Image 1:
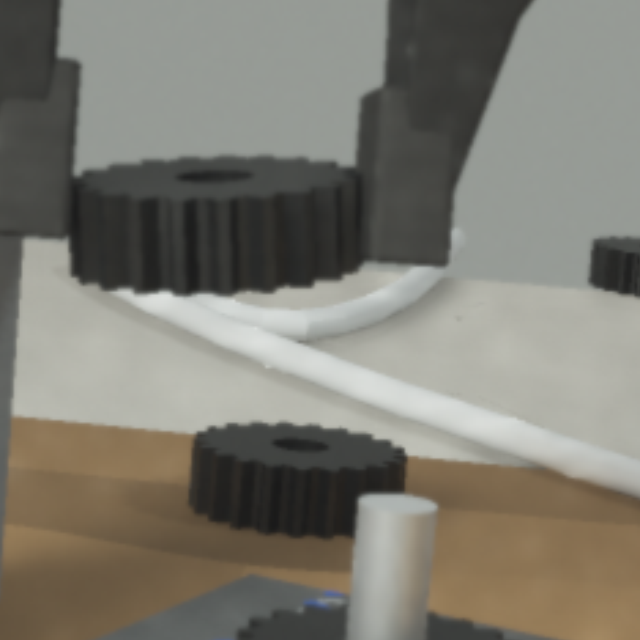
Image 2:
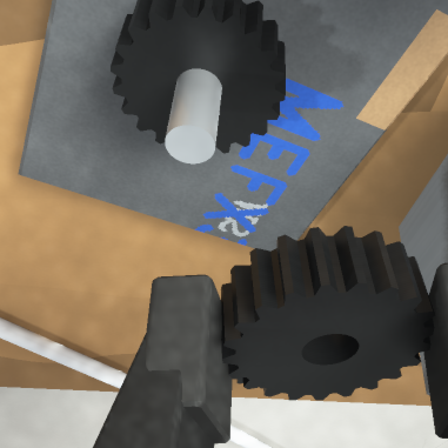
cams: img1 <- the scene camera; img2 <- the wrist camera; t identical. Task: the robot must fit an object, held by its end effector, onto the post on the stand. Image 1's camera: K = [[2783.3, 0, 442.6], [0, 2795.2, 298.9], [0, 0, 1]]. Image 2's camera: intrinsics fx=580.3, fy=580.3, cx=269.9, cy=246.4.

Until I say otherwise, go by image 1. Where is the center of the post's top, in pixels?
x=398, y=503
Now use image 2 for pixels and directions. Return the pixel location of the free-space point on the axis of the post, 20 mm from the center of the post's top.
x=174, y=243
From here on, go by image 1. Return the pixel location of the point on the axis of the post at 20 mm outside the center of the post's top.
x=416, y=304
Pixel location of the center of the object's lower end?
x=217, y=268
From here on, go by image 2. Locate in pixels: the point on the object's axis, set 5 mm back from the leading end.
x=325, y=323
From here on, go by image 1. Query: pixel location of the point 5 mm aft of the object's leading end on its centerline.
x=215, y=219
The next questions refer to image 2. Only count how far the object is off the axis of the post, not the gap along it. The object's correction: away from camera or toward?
Toward the camera.
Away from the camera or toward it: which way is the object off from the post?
away
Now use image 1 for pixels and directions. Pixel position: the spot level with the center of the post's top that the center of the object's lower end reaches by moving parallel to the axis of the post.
x=202, y=460
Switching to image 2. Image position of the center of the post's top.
x=190, y=145
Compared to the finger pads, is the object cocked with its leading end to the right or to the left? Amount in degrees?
6 deg left
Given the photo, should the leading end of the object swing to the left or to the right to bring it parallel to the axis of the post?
Right
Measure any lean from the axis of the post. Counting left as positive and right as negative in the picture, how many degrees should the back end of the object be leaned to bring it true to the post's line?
6°
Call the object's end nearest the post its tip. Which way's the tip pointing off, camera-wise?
Away from the camera.
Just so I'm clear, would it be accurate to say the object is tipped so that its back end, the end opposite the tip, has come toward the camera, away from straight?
Yes
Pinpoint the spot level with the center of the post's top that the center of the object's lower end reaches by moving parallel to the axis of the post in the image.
x=315, y=198
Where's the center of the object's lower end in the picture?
x=320, y=295
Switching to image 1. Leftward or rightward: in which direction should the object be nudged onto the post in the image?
Rightward
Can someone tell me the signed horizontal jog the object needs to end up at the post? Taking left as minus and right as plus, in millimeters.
+20.1 mm
